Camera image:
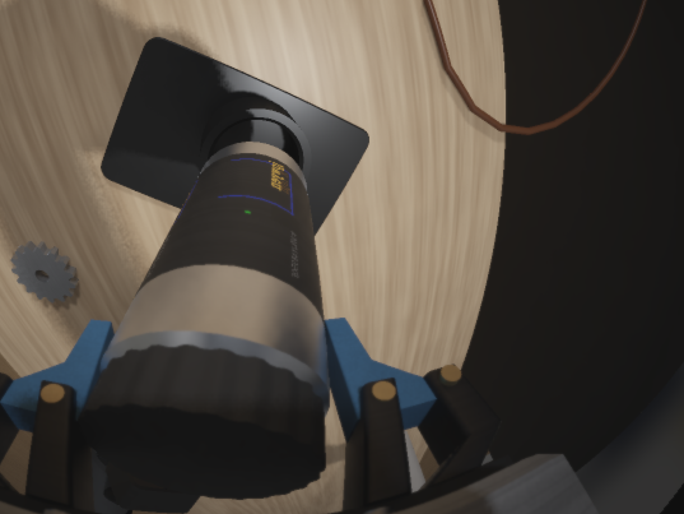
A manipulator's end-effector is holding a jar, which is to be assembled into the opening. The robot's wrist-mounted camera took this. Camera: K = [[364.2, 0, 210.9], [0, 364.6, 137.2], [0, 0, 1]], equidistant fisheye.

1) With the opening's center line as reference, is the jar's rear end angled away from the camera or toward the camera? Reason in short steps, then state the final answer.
Leading end at (251, 192)
50 mm back along its center line: (239, 264)
If it were straight, that would be at (266, 266)
The difference has a component of 6.5 px toward the camera
At about 2.57 px/mm, that's 6.5 / 2.57 = 2.5 mm
Its rear end leans asin(2.5 / 50) = 3° that way, so its leading end points away from the camera
So: Toward

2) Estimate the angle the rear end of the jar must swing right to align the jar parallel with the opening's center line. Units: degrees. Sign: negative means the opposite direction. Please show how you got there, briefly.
Leading end at (251, 192)
50 mm back along its center line: (239, 264)
If it were straight, that would be at (266, 266)
The difference has a component of 26.1 px left
At about 3.35 px/mm, that's 26.1 / 3.35 = 7.8 mm
Its rear end leans asin(7.8 / 50) = 9° that way, so its leading end points right
So: 9

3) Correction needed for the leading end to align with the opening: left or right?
Right

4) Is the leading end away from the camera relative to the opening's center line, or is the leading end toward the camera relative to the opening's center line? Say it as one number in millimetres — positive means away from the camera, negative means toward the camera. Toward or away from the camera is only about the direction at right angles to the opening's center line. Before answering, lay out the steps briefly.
Leading end at (251, 192), opening at (256, 164)
Gap along the axis ≈ 40.9 mm
Pushed straight in, it lands at (244, 157)
Its miss has a component of 9.4 px toward the camera
Scale that way ≈ 1.76 px/mm
Offset = 9.4 / 1.76 = 5.3 mm
So: -5.3

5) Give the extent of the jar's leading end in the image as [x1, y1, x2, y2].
[202, 145, 301, 234]

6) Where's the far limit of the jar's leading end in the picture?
(261, 234)

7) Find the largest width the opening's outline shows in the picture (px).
89 px

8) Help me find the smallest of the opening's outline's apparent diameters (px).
82 px

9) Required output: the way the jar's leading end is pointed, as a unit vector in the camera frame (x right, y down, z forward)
[0.17, -0.30, 0.94]

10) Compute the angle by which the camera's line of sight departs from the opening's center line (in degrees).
23°

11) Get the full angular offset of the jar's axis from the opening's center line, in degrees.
9°
